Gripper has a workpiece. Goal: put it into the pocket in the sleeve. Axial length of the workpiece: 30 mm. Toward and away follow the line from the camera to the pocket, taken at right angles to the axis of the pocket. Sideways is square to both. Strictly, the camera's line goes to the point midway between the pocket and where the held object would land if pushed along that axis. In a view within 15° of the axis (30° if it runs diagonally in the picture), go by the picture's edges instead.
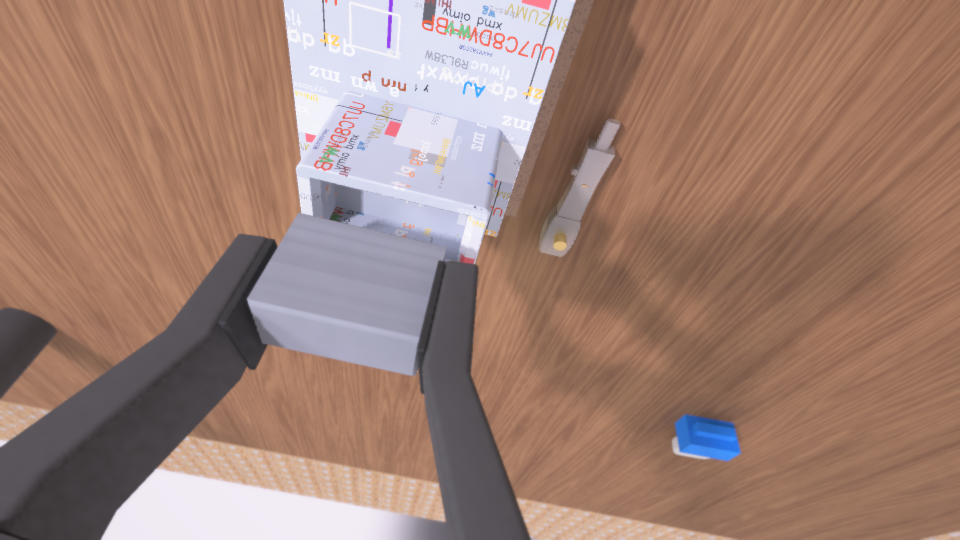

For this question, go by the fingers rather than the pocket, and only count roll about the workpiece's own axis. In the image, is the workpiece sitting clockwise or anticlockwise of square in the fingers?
clockwise

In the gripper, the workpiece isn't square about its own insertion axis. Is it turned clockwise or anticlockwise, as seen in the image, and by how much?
clockwise, 8°

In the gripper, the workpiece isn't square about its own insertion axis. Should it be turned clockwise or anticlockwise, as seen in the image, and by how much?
anticlockwise, 8°

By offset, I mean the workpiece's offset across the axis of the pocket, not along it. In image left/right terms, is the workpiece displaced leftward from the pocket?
Yes

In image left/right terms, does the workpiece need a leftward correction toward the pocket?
No

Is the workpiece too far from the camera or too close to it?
Too far from the camera, by 2.4 mm.

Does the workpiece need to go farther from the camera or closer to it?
Closer to the camera, by 2.4 mm.

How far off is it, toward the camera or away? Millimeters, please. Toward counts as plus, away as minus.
-2.4 mm
